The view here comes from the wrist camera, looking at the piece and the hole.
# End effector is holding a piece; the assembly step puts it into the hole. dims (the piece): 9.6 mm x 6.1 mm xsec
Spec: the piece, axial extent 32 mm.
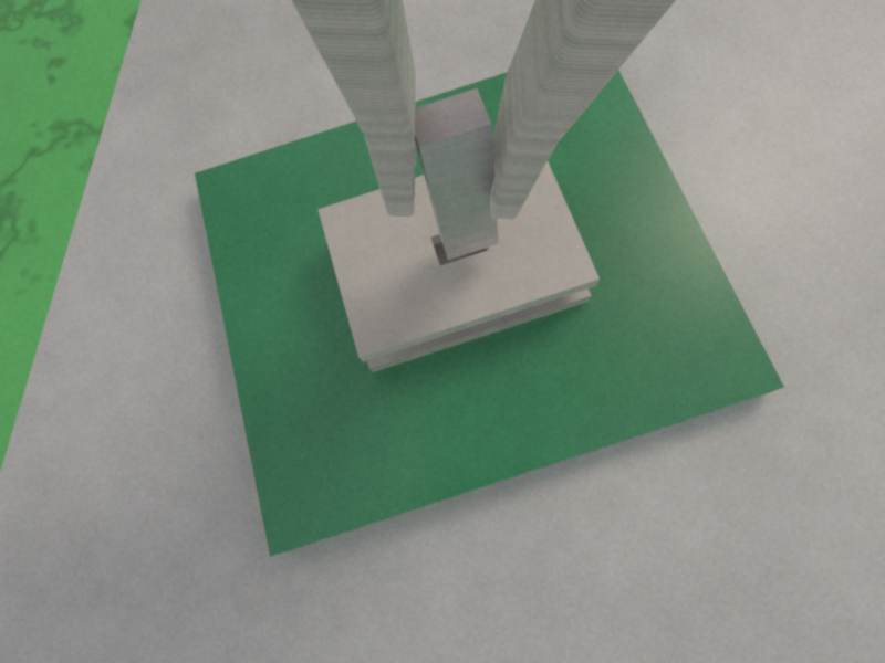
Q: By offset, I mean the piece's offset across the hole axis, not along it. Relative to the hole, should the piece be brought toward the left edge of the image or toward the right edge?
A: It should be brought toward the left edge.

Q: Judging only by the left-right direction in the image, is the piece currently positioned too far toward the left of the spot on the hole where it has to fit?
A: No

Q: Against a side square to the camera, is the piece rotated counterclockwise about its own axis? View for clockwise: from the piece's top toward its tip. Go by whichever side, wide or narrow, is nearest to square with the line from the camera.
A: yes

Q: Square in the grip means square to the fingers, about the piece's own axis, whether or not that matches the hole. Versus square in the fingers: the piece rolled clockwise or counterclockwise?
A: counterclockwise

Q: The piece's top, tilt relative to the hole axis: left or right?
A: left

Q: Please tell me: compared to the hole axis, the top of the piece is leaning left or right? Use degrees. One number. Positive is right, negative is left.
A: -1.9

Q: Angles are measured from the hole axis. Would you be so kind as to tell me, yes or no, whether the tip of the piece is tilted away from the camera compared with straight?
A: No

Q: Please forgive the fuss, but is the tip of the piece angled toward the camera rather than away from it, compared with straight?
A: Yes

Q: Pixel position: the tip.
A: (468, 237)

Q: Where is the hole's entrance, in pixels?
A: (459, 243)

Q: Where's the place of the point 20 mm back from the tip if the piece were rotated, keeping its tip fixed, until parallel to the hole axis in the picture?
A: (462, 176)

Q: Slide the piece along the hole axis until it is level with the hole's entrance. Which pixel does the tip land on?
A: (469, 250)

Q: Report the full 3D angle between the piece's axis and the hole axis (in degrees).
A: 3.2
